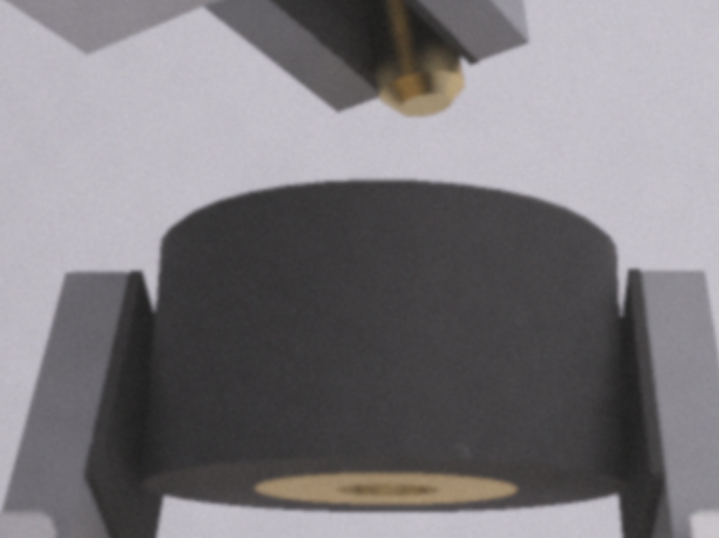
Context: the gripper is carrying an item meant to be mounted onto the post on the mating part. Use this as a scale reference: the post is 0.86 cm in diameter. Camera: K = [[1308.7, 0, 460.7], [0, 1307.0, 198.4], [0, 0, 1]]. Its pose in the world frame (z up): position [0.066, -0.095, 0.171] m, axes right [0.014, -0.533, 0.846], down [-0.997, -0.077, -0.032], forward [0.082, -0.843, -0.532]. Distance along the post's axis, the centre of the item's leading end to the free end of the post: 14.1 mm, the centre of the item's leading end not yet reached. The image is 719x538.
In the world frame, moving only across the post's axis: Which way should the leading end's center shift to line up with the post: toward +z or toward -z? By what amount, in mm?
4.4 mm +z

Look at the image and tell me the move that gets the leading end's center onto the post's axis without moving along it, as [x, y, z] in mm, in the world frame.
[1.0, -3.4, 4.4]

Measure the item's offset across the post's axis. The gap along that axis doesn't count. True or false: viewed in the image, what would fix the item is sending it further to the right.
True

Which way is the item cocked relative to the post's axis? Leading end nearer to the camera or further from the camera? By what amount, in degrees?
0°

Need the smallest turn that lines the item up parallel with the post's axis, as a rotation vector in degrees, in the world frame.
[2, 8, 5]

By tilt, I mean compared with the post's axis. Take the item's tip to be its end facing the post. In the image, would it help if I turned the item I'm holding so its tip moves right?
No

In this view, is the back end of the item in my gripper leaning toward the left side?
Yes

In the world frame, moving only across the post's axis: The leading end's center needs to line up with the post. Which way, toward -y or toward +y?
-y
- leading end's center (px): (390, 252)
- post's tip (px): (425, 106)
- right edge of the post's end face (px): (452, 101)
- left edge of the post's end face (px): (398, 110)
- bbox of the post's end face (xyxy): [398, 94, 452, 117]
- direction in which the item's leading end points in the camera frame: [0.00, -0.95, 0.32]
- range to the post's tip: 12.7 cm
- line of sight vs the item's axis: 73°
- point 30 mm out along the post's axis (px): (481, 409)
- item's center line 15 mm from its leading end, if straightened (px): (417, 410)
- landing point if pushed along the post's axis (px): (367, 114)
